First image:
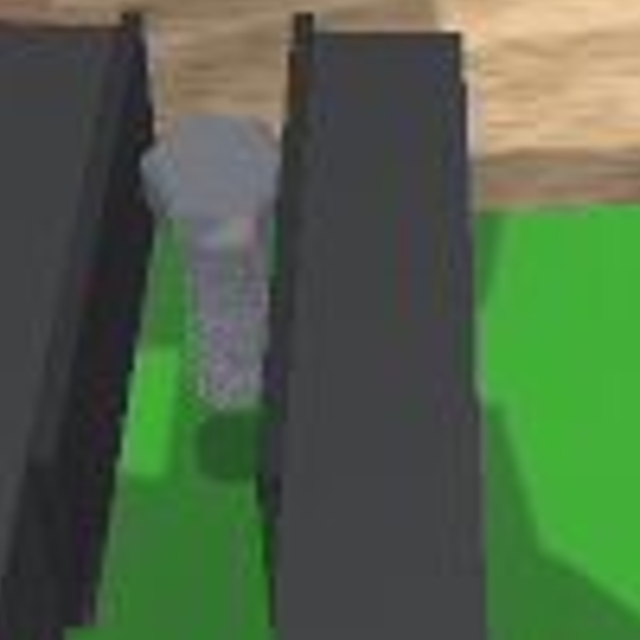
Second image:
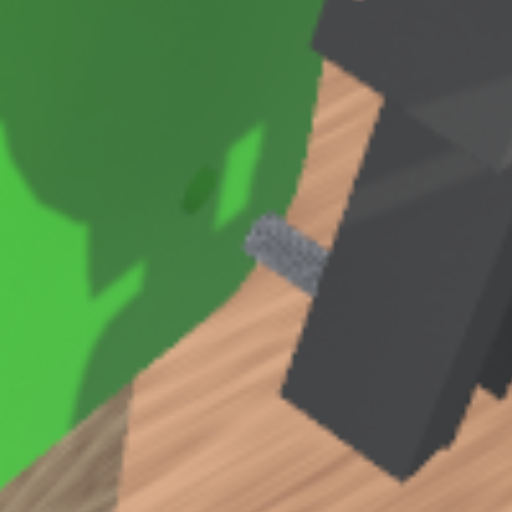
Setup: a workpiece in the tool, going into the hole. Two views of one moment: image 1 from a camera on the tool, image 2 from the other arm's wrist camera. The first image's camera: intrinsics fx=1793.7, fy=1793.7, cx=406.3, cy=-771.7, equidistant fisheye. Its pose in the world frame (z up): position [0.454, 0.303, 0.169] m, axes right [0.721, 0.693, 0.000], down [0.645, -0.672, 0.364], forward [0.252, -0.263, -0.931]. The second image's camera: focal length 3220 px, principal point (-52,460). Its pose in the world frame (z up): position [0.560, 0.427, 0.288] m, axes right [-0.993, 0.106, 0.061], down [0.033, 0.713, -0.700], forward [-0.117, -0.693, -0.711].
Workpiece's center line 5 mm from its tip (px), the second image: (306,264)
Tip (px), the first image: (228,378)
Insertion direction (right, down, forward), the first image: [0.00, 0.93, 0.36]
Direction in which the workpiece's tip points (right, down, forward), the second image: [-0.74, -0.55, 0.40]
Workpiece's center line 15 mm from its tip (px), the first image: (219,197)
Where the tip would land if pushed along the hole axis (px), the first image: (236,434)
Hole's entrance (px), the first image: (234,447)
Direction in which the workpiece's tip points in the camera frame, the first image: [-0.03, 0.95, 0.31]

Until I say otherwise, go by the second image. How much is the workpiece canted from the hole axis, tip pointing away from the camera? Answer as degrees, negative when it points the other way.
-1
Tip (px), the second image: (258,232)
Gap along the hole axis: 6.0 mm

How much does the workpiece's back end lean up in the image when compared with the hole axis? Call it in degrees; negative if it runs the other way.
-4
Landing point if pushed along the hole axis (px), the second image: (198,198)
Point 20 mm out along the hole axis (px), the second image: (402,305)
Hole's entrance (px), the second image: (200,189)
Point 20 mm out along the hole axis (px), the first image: (205,238)
